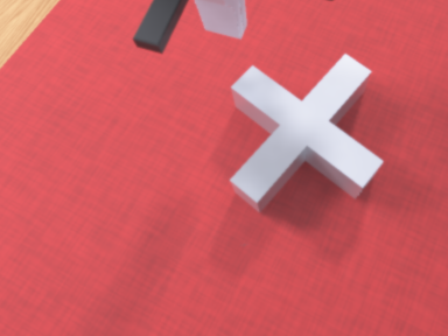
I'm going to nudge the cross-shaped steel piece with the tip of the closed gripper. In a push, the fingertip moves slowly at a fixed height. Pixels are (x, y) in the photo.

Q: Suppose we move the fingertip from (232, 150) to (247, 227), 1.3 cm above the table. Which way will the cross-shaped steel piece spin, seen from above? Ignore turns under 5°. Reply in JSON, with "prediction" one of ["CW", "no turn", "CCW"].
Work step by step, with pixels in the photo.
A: In the photo, it goes mostly down.
The center of mass is at (303, 131).
The push's line passes left of the center of mass.
Pushing down, left of the center of mass, turns it counterclockwise.
Answer: {"prediction": "CCW"}
